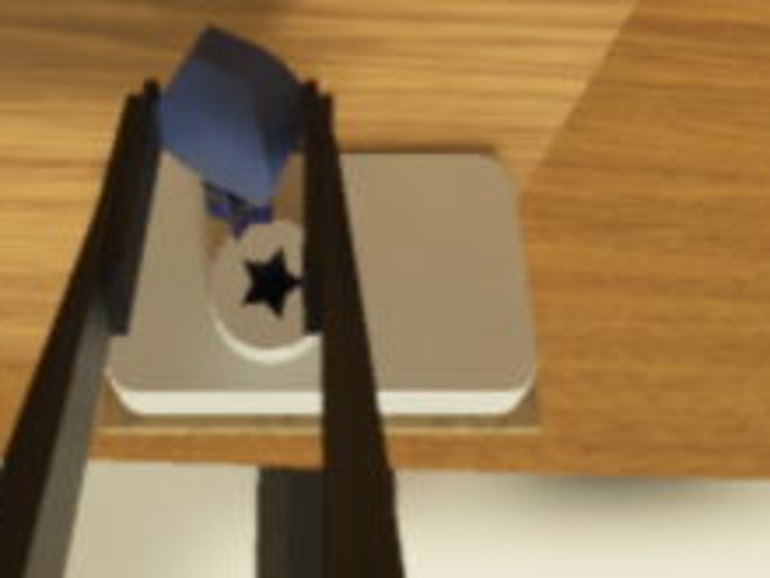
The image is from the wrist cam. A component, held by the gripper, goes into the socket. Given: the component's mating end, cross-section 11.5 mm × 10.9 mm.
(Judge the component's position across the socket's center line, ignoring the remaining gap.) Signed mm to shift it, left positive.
-3.6 mm
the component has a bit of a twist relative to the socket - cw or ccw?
cw
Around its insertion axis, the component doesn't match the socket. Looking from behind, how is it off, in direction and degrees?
Clockwise by 25°
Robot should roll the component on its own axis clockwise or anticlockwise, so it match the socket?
anticlockwise
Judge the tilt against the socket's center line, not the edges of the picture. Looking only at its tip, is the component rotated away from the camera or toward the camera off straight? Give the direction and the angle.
Toward the camera, 2°
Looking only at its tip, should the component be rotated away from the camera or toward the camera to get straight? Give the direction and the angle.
Away from the camera, 2°
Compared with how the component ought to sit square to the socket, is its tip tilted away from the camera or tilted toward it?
Toward it
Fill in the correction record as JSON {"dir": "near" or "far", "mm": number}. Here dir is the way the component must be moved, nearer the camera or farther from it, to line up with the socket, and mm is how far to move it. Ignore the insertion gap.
{"dir": "near", "mm": 3.6}
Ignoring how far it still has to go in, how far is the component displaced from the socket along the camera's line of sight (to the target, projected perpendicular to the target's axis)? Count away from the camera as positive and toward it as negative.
+3.6 mm
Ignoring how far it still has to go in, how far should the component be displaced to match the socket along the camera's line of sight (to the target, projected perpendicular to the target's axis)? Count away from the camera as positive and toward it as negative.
-3.6 mm
